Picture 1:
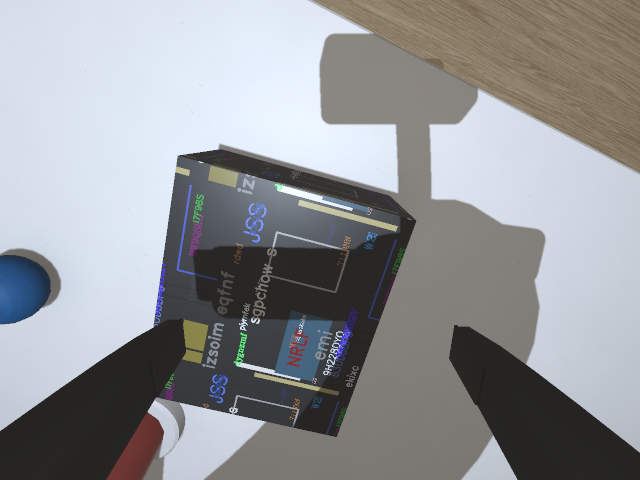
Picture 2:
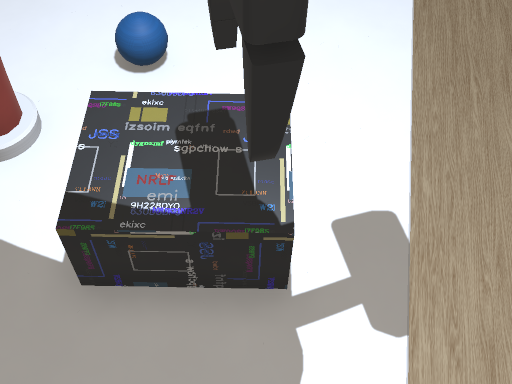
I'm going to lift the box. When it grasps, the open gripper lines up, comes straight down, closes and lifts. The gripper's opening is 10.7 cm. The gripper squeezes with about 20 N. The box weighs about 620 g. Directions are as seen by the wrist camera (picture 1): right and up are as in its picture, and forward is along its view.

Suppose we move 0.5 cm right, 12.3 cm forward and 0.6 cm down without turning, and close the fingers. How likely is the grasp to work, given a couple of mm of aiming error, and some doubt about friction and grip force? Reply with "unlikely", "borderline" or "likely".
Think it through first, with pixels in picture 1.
Open fingertips: [255, 298] and [395, 301]
Their height above the table: 6.5 cm
Way in: a finger hits the box at [247, 324].
Answer: unlikely
